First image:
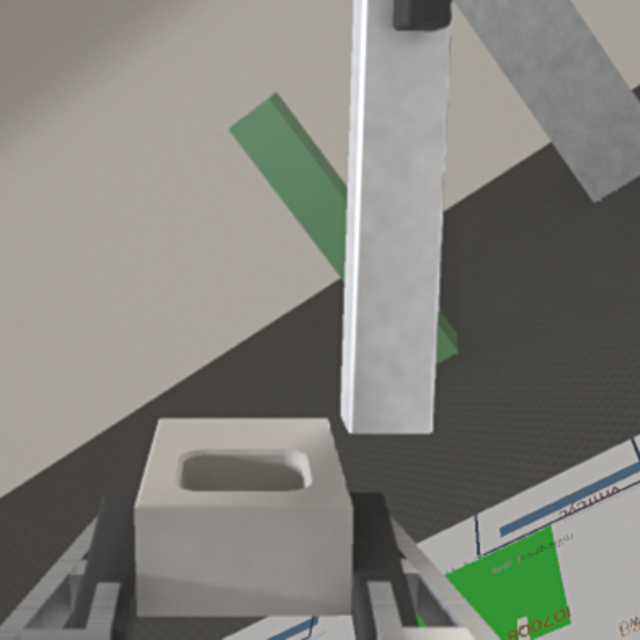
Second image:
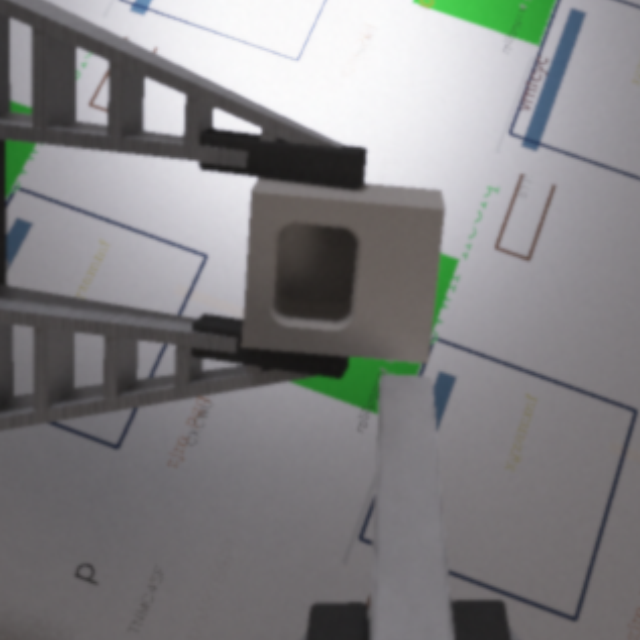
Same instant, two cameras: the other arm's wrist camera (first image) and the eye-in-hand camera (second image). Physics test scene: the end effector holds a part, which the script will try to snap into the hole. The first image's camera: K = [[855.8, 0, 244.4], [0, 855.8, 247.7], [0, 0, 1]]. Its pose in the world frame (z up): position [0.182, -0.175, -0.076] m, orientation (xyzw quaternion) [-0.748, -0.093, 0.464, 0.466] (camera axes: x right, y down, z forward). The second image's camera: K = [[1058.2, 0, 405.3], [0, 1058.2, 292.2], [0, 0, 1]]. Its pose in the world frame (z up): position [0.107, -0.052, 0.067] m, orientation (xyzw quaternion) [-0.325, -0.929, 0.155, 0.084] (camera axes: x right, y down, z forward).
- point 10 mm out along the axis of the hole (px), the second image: x=310, y=292
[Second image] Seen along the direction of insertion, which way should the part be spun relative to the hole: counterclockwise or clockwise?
It should be spun clockwise.
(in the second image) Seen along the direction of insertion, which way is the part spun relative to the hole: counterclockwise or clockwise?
It's spun counterclockwise.
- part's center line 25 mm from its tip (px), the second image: x=405, y=469
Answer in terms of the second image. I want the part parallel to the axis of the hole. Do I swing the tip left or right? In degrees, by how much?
0 deg
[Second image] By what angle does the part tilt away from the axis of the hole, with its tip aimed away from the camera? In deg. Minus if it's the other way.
-1
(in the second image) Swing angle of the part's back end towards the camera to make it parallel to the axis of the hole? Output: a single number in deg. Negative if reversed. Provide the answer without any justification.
+1
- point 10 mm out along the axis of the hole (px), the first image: x=243, y=408
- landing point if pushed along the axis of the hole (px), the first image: x=385, y=424
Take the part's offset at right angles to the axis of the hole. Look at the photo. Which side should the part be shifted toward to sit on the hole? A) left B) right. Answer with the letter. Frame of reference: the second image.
A
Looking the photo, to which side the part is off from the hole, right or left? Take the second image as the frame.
Right
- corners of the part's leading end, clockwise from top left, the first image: x=340, y=413, x=419, y=413, x=433, y=433, x=349, y=433
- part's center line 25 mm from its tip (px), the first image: x=390, y=287
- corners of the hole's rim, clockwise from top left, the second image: x=278, y=222, x=358, y=230, x=349, y=328, x=272, y=321
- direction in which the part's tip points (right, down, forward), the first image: [-0.01, 0.99, 0.15]
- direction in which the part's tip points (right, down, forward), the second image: [-0.01, -0.31, 0.95]
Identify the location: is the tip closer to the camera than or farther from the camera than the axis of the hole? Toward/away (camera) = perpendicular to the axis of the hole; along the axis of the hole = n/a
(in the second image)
farther
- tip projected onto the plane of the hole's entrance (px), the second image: x=404, y=409
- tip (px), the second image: x=404, y=410
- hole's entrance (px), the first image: x=243, y=469
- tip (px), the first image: x=385, y=423
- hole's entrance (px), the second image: x=314, y=276
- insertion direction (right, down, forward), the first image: [0.00, 0.99, 0.15]
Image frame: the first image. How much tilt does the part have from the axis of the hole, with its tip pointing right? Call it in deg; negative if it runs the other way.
-1
